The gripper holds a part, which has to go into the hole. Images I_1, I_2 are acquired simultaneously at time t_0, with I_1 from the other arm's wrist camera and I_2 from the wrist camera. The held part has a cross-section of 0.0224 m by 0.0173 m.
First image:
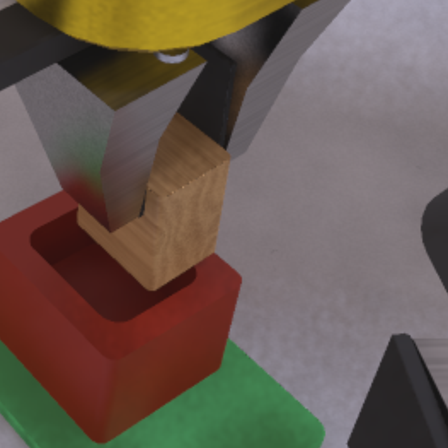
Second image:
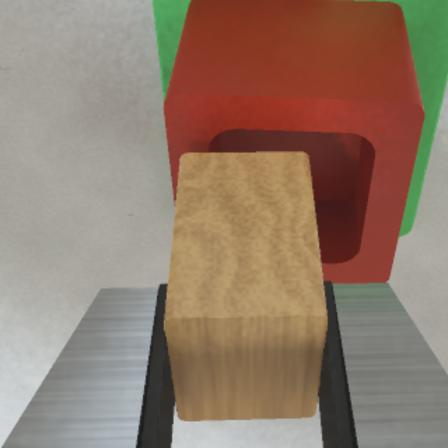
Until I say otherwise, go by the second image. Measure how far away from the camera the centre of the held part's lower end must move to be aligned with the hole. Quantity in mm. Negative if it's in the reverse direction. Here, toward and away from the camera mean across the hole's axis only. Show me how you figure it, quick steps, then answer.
The second image: leading end at [245, 209], hole at [289, 202]
The first image: leading end at [145, 235], hole at [111, 255]
Let g be the gap along the axis, d the offset away from the second image's camera, and s the offset to the right in the second image
s ≈ -6.4 mm
In the second image it looks 1.2 mm out along the axis: 0.73 g + 0.68 d + 0.03 s = 1.2
In the first image it looks 5.9 mm across the axis (right is positive): -0.71 d - 0.7 s = 5.9
Solving: g = 3.8 mm, d = -2.0 mm
=> 2.0

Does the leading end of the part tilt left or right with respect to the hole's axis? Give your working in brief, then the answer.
Leading end at [245, 209]
20 mm back along its center line: [246, 330]
If it were straight, that would be at [234, 331]
The difference has a component of 11.9 px right
At about 8.23 px/mm, that's 11.9 / 8.23 = 1.4 mm
Its tail end leans asin(1.4 / 20) = 4° that way, so its leading end points left
=> left

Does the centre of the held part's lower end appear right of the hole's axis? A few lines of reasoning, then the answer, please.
Leading end at [245, 209], hole at [289, 202]
Gap along the axis ≈ 3.7 mm
Pushed straight in, it lands at [246, 191]
Its miss has a component of 42.9 px left
Scale that way ≈ 6.7 px/mm
Offset = 42.9 / 6.7 = 6.4 mm
=> no
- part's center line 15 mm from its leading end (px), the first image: [150, 182]
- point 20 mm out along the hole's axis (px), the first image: [122, 181]
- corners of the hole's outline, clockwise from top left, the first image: [20, 236], [109, 190], [205, 275], [114, 329]
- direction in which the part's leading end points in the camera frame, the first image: [0.03, 0.74, 0.67]
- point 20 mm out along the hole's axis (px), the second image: [286, 317]
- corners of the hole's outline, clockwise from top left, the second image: [207, 127], [378, 134], [357, 264], [215, 259]
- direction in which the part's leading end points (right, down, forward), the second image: [-0.04, -0.65, 0.76]
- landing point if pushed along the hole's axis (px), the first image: [143, 248]
